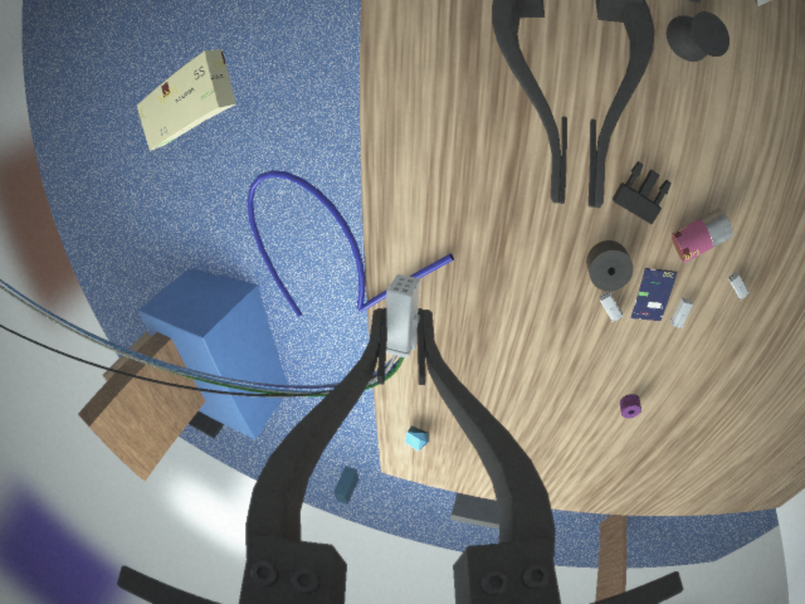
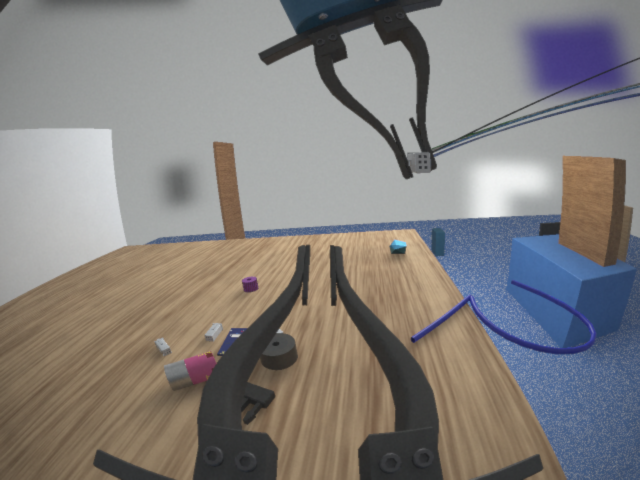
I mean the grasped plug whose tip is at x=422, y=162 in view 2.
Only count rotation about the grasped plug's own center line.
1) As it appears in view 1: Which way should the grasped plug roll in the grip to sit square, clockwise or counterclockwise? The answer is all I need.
Counterclockwise
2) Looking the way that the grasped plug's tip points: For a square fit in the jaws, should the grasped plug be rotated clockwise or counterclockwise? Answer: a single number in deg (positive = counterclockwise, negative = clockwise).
-17.2
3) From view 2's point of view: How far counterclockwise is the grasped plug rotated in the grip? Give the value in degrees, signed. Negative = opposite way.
-17.2
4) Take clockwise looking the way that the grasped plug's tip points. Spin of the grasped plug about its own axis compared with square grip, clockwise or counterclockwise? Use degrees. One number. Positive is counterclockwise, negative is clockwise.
+17.2
